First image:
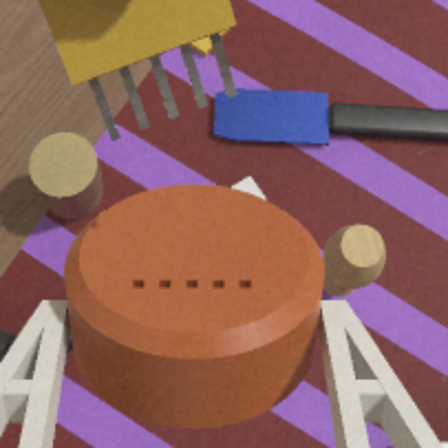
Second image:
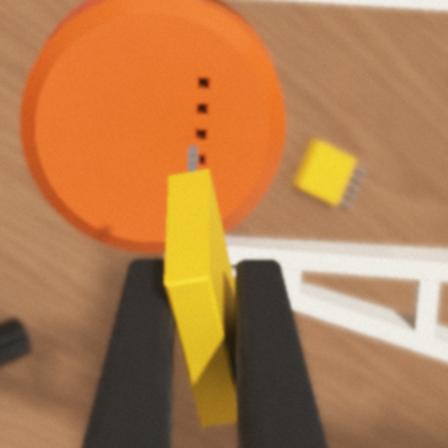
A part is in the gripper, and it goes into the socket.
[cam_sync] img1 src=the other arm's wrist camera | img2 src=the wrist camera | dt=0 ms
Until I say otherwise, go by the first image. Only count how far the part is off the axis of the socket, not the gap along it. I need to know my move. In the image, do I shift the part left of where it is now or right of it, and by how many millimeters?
Right of it, 1.9 mm
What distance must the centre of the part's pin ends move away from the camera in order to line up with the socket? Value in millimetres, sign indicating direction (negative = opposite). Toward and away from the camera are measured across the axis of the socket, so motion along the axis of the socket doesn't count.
0.4
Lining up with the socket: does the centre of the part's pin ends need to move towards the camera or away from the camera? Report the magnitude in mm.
away, 0.4 mm
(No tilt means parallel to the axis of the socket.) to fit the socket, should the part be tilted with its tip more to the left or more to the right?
left
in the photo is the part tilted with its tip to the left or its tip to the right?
right
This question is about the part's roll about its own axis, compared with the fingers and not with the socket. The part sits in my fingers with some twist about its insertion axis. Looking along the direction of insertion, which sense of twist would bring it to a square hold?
Clockwise
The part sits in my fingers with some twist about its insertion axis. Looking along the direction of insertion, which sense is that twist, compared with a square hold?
Counterclockwise
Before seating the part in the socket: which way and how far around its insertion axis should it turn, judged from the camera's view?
clockwise 14°
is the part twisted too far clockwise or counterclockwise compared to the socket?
counterclockwise
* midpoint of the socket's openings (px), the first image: (191, 282)
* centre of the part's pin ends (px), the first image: (173, 115)
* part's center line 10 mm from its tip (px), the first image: (148, 39)
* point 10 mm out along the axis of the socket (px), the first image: (191, 222)
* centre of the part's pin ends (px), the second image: (205, 200)
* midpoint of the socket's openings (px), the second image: (200, 135)
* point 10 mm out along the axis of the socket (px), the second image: (201, 153)
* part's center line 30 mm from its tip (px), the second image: (205, 354)
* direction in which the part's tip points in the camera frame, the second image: [0.00, -0.53, 0.85]
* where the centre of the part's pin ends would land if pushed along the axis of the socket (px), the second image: (203, 149)
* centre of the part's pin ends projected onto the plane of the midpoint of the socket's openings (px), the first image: (176, 284)
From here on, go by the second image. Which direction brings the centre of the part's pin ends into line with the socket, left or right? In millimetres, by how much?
left, 0.3 mm
